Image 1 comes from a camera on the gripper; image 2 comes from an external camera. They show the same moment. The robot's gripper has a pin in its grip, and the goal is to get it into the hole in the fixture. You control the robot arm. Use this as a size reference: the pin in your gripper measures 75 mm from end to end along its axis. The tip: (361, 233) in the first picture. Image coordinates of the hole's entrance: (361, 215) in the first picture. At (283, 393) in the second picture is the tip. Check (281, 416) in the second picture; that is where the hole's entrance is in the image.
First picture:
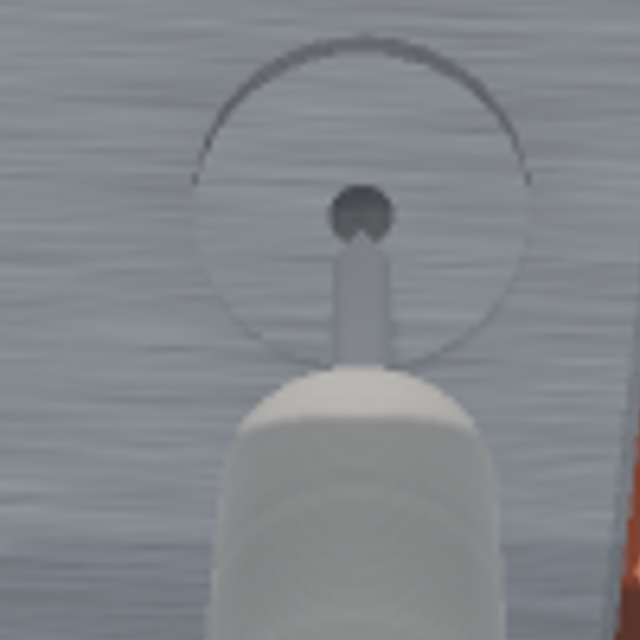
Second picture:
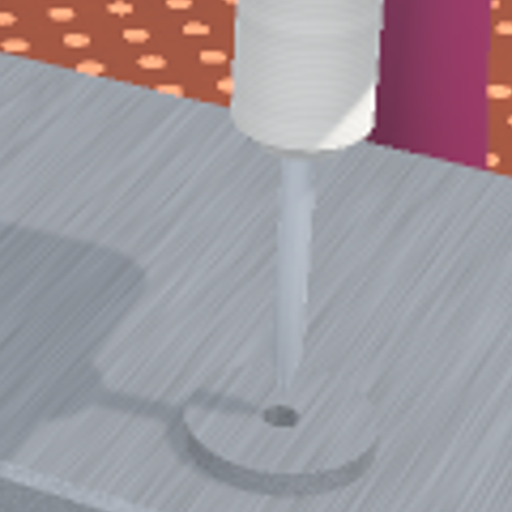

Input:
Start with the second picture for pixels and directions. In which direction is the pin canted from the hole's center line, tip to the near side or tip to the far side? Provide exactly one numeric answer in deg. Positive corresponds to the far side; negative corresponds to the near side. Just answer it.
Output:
-1
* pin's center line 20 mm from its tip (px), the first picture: (359, 419)
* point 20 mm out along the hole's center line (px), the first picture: (364, 397)
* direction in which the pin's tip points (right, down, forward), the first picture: [0.02, -0.56, 0.83]
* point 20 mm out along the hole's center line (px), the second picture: (293, 215)
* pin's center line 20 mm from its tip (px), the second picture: (297, 189)
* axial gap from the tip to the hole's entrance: 2.4 mm
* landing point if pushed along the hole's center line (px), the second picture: (282, 417)
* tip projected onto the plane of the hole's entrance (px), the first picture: (361, 213)
